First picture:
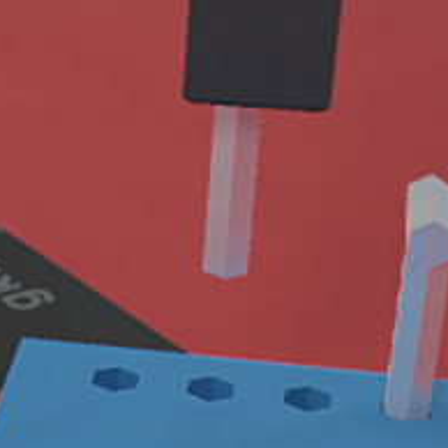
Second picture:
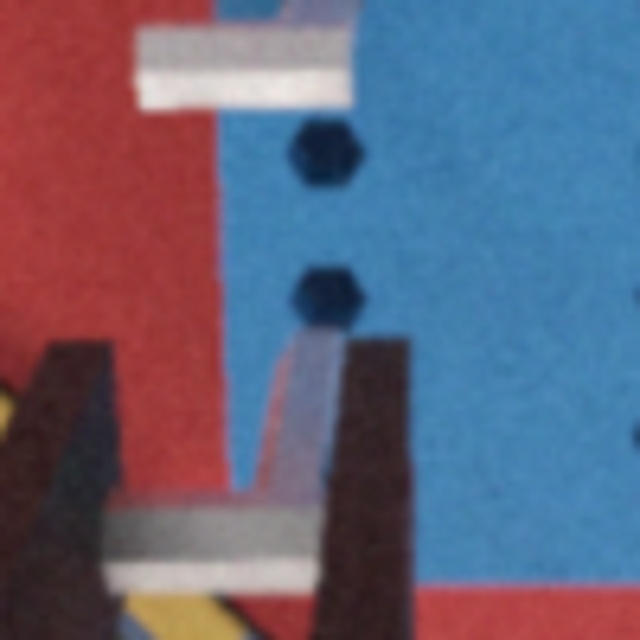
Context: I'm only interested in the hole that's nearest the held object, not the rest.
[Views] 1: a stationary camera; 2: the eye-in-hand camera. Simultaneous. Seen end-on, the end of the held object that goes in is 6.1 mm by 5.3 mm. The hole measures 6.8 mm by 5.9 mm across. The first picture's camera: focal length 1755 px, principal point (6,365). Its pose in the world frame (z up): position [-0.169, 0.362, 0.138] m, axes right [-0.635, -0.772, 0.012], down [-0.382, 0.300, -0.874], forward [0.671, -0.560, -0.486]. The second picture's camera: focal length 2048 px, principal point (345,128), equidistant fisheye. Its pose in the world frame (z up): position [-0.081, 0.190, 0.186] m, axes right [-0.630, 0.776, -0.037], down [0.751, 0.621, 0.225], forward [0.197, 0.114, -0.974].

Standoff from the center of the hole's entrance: 17 mm
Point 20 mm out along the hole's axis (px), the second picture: (315,383)
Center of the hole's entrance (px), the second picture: (328,300)
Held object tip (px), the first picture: (225,269)
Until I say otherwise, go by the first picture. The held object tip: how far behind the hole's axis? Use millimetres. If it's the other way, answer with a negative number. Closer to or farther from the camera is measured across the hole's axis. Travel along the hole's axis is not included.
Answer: 0
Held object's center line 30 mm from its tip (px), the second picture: (295,528)
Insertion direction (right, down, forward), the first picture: [-0.01, 0.87, 0.49]
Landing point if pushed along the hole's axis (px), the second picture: (328,292)
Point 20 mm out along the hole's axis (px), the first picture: (222,248)
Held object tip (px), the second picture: (318,363)
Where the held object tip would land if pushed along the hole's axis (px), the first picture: (215,389)
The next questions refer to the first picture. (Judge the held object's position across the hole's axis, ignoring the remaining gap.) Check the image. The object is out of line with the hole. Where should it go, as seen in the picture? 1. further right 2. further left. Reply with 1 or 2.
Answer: 2
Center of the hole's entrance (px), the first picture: (210,388)
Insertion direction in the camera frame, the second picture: [0.04, -0.22, 0.97]
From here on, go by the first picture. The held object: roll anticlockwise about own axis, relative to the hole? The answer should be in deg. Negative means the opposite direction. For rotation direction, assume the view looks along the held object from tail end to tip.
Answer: 1
